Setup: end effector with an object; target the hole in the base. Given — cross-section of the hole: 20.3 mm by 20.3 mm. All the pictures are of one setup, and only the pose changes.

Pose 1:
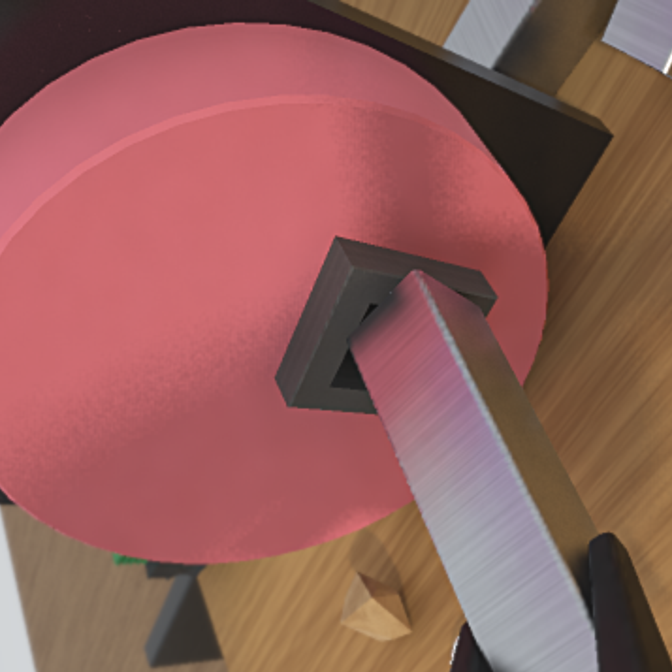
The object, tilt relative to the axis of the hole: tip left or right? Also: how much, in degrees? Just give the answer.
Right, 4°

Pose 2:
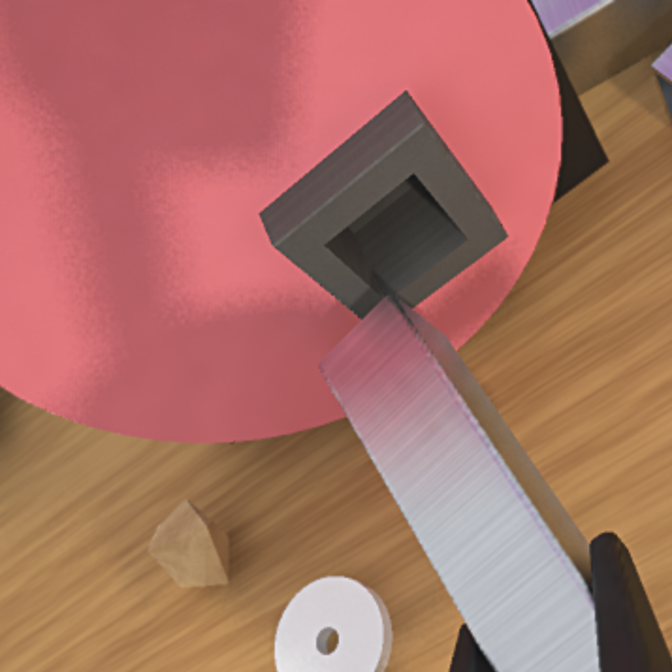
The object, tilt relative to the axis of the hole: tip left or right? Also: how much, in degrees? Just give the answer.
Left, 6°

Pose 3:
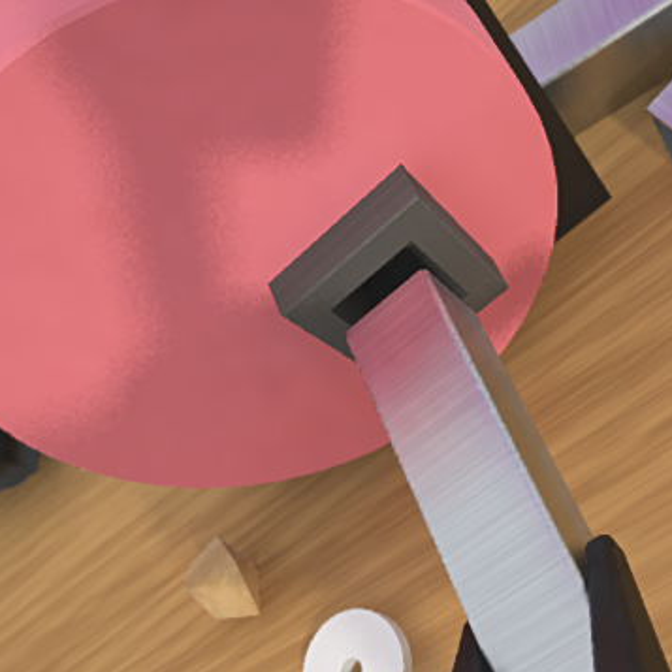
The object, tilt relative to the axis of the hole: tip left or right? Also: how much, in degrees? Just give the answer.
0°

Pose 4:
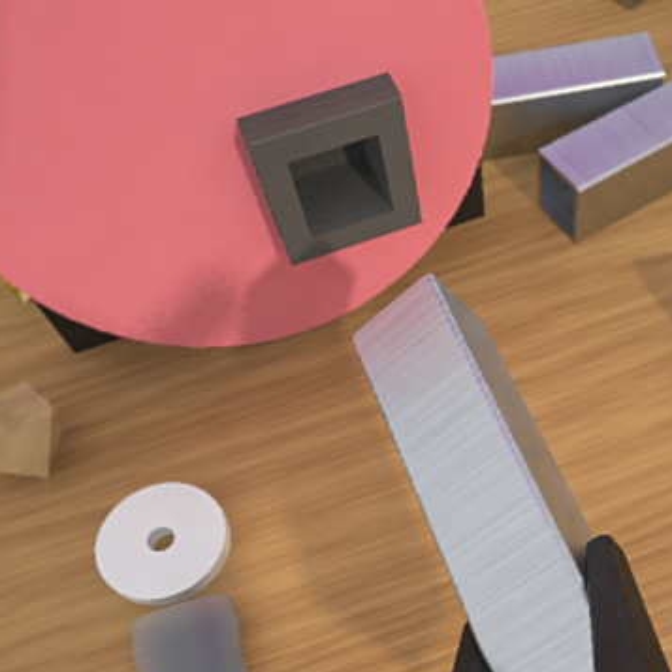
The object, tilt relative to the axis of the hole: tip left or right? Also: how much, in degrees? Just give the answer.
Right, 1°

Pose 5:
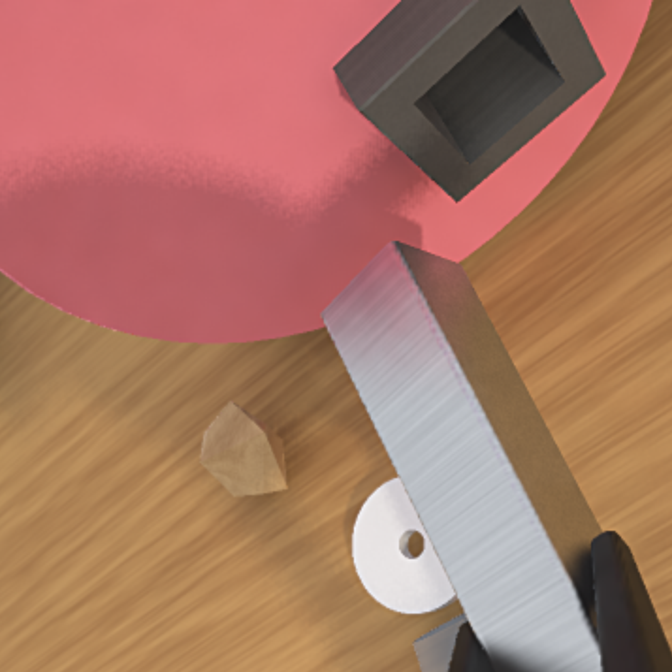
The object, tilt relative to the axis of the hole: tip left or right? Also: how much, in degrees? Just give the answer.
Right, 3°

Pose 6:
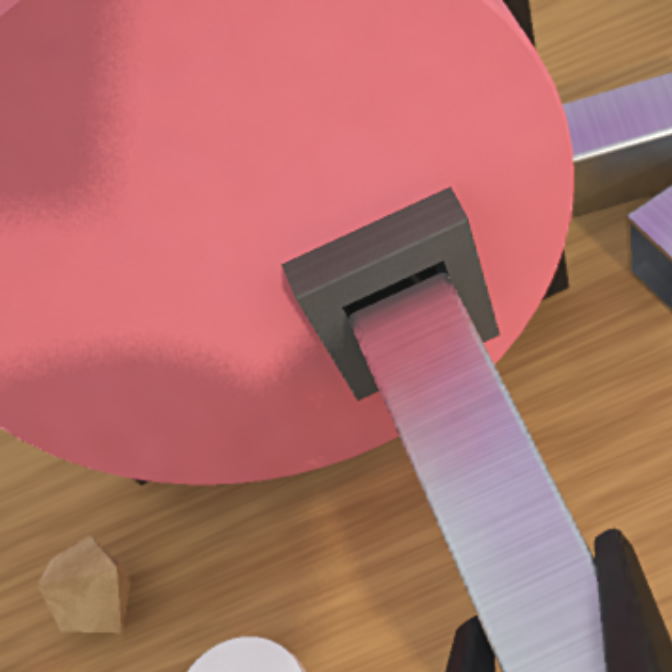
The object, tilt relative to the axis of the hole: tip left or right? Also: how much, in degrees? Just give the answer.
0°

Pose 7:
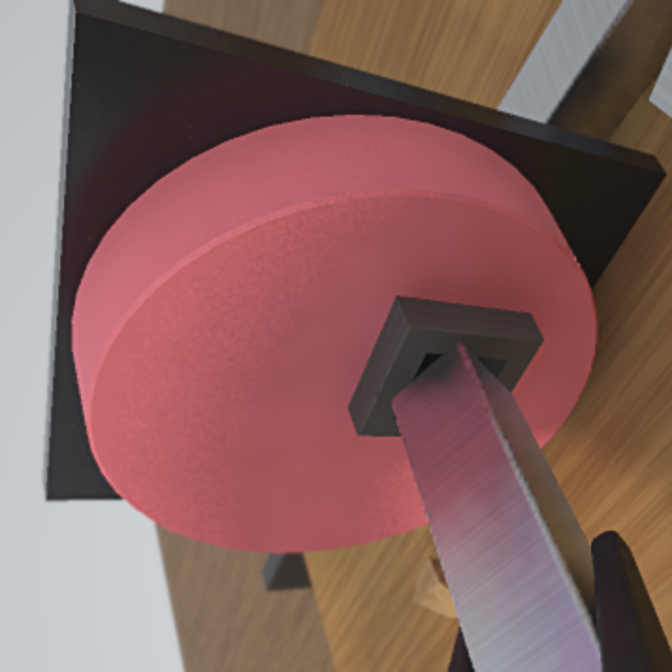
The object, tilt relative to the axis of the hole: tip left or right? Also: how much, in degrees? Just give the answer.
0°

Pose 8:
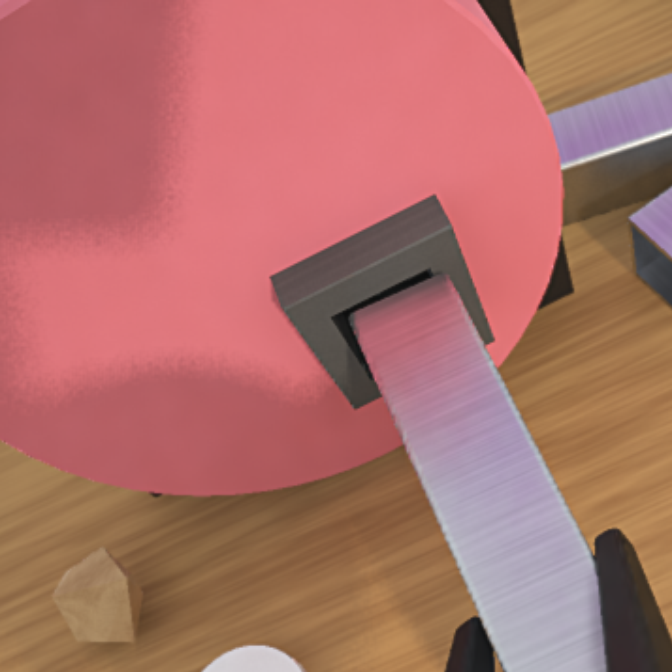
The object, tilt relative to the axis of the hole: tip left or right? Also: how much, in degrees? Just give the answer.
Left, 1°
